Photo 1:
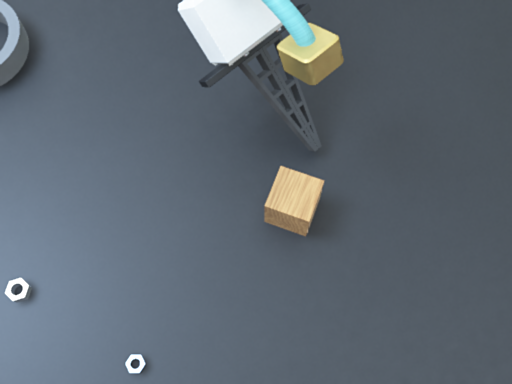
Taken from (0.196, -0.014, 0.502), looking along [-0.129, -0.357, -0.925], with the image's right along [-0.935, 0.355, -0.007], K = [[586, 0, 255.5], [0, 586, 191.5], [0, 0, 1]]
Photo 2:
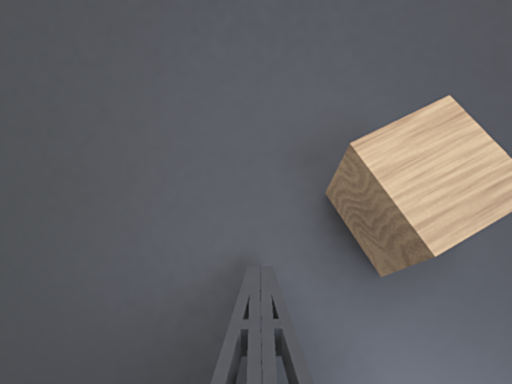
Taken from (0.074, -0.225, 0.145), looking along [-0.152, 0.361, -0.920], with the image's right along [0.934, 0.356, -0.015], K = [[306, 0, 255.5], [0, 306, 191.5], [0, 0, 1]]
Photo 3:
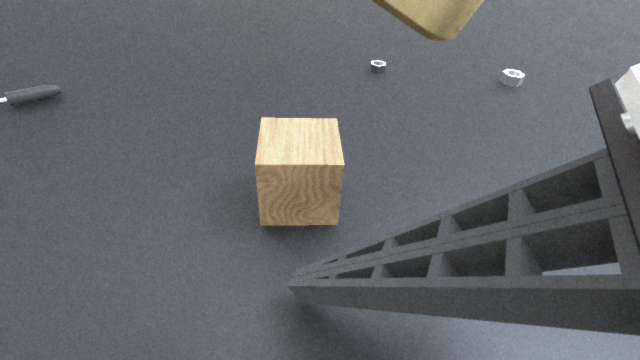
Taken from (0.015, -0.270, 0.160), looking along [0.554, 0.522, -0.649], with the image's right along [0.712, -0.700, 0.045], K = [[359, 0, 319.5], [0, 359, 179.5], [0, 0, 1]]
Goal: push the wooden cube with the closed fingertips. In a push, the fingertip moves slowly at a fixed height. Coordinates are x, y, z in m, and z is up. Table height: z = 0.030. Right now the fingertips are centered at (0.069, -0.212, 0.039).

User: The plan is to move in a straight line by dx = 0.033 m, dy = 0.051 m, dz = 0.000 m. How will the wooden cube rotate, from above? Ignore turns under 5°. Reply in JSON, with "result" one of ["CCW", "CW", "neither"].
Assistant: {"result": "CW"}
